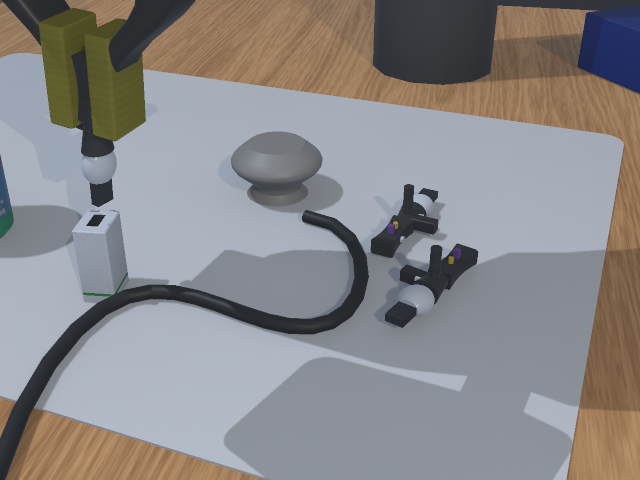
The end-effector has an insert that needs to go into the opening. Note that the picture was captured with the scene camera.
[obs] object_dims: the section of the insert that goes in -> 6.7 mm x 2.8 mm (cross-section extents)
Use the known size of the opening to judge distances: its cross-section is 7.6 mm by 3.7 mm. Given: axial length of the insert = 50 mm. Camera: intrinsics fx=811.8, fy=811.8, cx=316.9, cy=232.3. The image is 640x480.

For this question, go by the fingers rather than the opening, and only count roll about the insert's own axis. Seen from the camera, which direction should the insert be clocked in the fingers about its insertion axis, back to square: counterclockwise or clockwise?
counterclockwise
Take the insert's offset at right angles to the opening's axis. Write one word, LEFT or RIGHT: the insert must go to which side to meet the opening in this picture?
LEFT
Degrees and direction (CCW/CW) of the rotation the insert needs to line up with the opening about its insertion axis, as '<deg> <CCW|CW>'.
28 CCW
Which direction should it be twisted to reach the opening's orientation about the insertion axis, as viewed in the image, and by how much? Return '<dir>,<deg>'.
counterclockwise,28
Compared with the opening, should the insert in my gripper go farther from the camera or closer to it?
It should go farther from the camera.
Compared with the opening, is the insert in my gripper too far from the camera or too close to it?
It's too close to the camera.
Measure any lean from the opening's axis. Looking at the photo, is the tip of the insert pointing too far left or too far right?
It's pointing too far left.
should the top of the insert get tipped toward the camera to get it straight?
no
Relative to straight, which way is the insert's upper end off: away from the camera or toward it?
Its upper end is off toward the camera.
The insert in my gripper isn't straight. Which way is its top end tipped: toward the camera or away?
Toward the camera.
